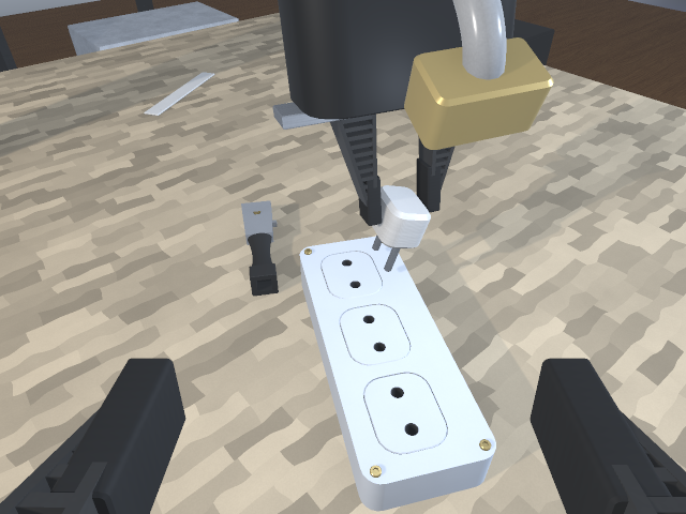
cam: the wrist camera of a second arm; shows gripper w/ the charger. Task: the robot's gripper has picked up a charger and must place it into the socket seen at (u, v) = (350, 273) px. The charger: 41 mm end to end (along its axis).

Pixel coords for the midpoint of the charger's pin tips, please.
(381, 259)

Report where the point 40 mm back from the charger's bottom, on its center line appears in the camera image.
(404, 200)

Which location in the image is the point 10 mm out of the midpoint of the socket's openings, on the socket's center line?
(351, 260)

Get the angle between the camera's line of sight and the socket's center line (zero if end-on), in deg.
48°

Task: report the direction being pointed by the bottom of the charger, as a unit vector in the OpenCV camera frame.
[-0.27, 0.78, 0.57]

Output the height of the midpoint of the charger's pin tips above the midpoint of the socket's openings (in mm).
4.7 mm

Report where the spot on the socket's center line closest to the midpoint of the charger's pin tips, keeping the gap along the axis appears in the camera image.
(351, 267)

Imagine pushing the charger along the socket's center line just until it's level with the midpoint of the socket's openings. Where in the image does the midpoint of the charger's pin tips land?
(380, 265)

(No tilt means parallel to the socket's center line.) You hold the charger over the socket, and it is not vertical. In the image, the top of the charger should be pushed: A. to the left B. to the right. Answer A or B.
A

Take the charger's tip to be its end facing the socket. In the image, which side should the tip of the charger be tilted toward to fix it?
Right

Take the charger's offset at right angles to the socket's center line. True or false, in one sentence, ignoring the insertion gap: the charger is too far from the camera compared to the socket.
True, it is too far from the camera.

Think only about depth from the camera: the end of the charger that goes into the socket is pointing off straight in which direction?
Toward the camera

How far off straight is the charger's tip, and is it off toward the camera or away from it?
5°, toward the camera
